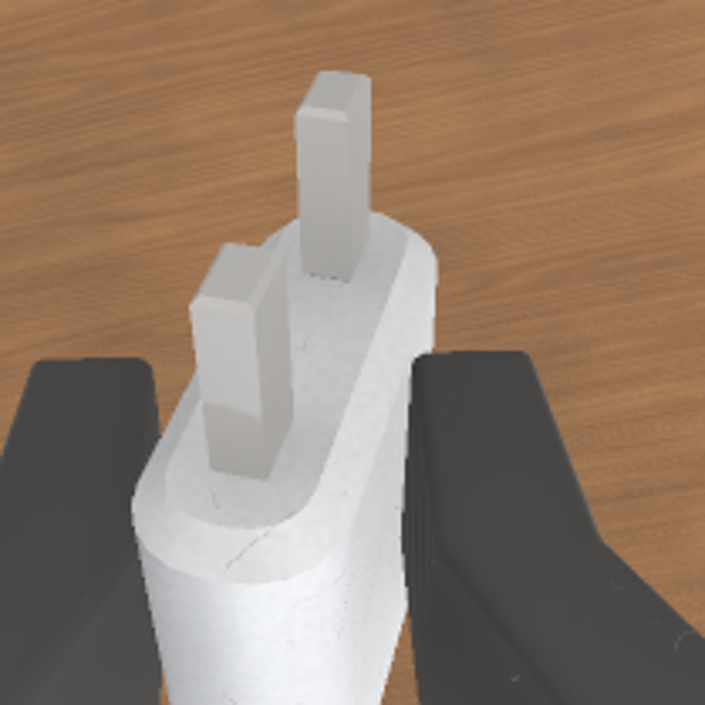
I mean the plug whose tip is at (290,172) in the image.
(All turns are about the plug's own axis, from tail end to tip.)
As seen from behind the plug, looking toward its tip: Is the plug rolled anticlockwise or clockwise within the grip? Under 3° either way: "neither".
Anticlockwise
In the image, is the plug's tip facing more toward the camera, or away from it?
Toward
